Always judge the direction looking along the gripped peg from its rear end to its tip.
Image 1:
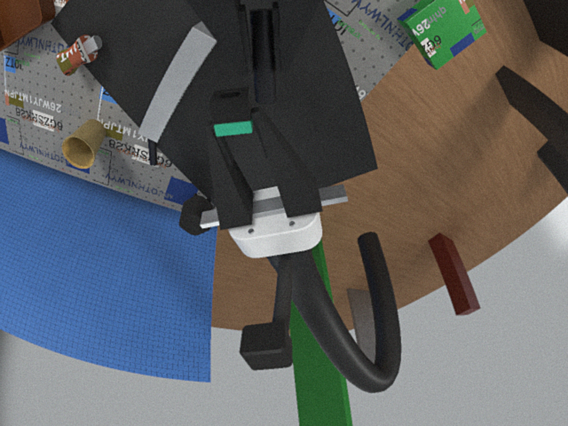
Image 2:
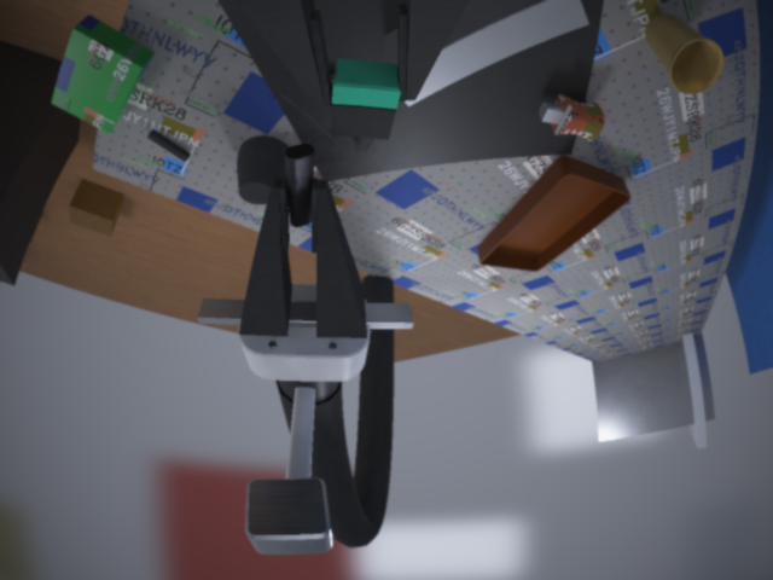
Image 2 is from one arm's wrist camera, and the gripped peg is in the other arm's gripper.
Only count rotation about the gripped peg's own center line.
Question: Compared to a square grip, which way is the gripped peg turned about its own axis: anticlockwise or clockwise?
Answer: Clockwise
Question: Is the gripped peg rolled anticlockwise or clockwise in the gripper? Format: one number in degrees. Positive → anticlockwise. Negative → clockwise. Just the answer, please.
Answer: -22
